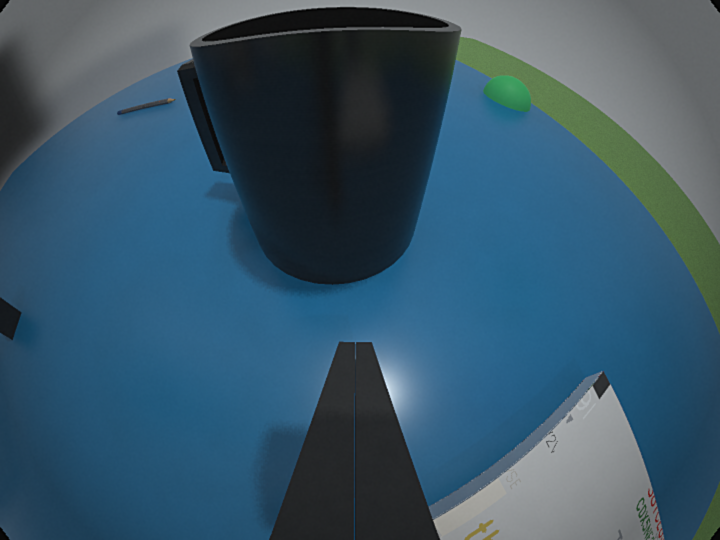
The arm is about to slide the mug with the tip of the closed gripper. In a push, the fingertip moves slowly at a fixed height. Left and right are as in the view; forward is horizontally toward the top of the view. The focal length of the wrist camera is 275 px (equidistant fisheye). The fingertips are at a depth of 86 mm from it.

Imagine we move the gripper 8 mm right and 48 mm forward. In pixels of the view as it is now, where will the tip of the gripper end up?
[376, 237]

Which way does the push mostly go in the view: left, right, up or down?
up

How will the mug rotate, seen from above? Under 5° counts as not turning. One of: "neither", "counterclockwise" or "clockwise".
counterclockwise

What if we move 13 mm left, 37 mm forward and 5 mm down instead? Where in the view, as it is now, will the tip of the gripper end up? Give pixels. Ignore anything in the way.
[324, 267]

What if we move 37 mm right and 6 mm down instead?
[457, 356]
